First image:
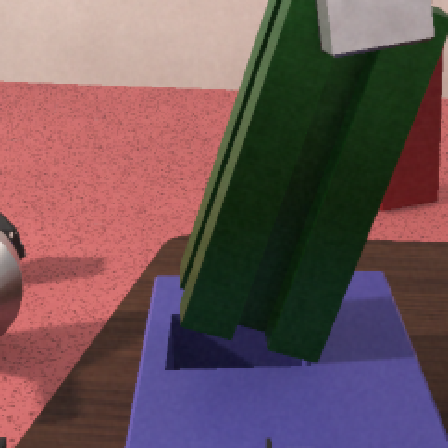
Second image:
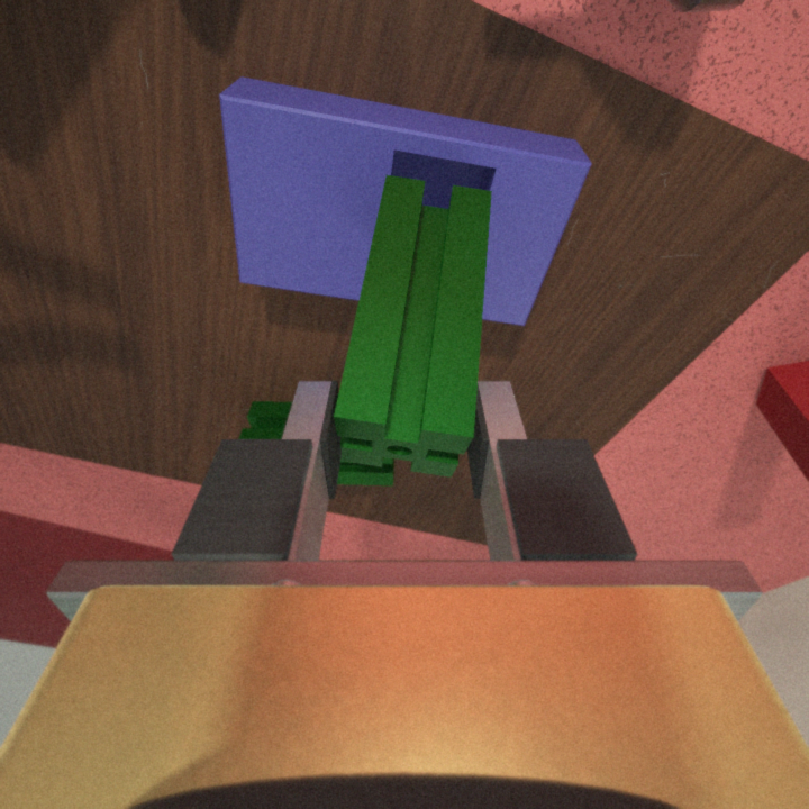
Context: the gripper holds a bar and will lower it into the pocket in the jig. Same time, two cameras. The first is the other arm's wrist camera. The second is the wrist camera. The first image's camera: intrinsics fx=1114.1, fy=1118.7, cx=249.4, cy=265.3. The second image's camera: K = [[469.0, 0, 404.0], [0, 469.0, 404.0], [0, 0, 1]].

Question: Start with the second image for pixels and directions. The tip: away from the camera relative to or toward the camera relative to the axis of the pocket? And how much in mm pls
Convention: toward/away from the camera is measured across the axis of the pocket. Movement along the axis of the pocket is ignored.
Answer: 1.7 mm away
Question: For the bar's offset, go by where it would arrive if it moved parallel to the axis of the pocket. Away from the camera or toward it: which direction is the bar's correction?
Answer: Toward the camera.
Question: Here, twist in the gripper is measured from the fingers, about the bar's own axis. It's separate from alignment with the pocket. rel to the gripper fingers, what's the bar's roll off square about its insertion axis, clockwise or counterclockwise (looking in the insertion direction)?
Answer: clockwise
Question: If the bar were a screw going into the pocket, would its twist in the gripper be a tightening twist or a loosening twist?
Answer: It would be a tightening twist of 4 degrees.
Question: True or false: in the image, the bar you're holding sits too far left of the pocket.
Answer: True
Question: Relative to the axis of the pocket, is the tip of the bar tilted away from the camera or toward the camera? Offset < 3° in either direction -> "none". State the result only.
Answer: toward
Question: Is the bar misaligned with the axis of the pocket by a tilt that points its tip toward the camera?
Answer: yes
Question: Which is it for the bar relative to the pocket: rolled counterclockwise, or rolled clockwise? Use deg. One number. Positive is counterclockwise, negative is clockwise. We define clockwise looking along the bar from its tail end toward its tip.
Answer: +3
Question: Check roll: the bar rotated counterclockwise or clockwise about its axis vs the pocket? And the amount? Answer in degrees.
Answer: 3° counterclockwise
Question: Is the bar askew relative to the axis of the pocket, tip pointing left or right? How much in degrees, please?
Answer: 7° right
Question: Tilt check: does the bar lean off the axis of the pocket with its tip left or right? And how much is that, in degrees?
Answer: 7° right
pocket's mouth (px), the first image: [237, 338]
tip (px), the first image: [245, 314]
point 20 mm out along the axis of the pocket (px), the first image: [235, 252]
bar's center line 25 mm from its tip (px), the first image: [282, 211]
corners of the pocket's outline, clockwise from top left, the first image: [171, 314], [302, 311], [311, 366], [164, 369]
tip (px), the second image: [432, 224]
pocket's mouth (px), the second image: [435, 210]
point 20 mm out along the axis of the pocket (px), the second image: [435, 239]
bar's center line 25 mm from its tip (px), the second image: [423, 287]
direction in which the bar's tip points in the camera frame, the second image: [0.13, -0.89, 0.43]
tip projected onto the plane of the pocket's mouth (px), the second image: [432, 215]
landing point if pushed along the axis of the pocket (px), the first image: [245, 339]
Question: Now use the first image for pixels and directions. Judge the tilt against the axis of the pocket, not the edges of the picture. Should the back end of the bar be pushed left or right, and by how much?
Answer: Left, 19°
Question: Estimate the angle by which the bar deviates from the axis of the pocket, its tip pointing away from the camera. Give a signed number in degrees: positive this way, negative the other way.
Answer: +3
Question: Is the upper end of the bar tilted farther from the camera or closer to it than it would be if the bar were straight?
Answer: closer
